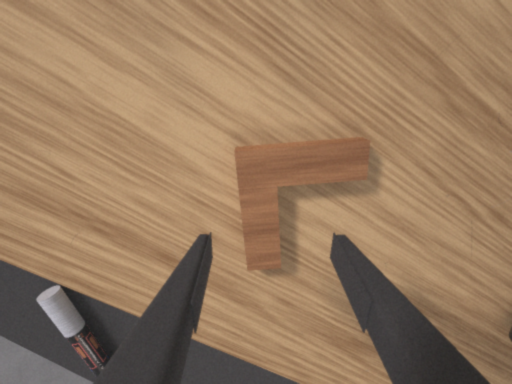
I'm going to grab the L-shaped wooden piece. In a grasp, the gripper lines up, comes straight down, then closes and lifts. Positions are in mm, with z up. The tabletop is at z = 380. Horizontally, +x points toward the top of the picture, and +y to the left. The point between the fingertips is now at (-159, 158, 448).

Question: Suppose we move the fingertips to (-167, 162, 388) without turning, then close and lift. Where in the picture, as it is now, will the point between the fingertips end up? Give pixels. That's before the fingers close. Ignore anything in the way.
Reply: (259, 204)

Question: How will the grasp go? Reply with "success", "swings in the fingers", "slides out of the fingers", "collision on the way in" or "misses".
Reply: success
